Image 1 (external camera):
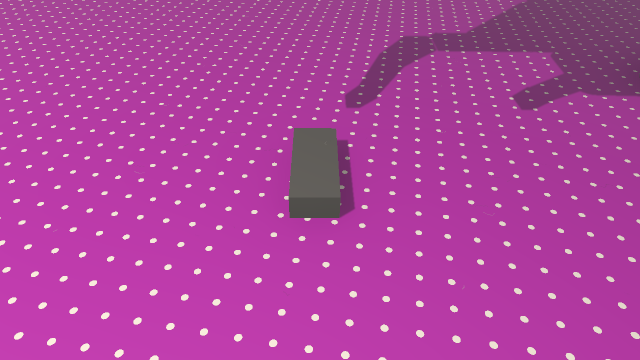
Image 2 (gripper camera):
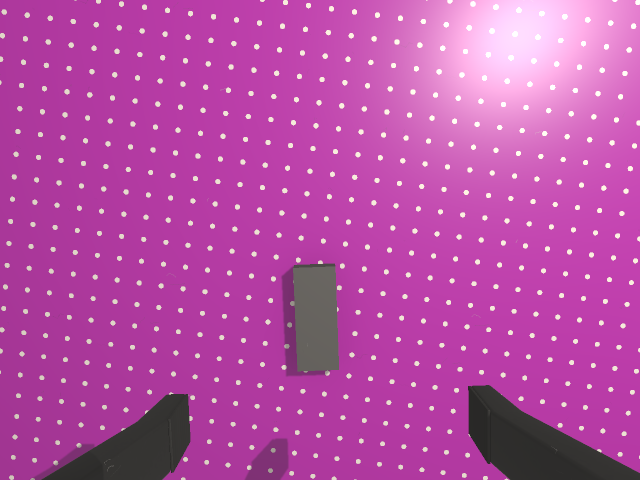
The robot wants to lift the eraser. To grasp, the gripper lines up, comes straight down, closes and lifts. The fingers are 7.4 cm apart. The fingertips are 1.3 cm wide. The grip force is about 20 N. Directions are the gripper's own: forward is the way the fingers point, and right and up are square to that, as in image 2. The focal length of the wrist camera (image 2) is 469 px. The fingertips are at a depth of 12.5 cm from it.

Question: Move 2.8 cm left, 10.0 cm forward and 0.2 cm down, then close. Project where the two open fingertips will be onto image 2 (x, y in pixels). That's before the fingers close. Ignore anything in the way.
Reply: [190, 328] and [344, 323]

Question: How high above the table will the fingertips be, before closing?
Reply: 0.7 cm

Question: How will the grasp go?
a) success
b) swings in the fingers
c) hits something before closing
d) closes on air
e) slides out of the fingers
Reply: a
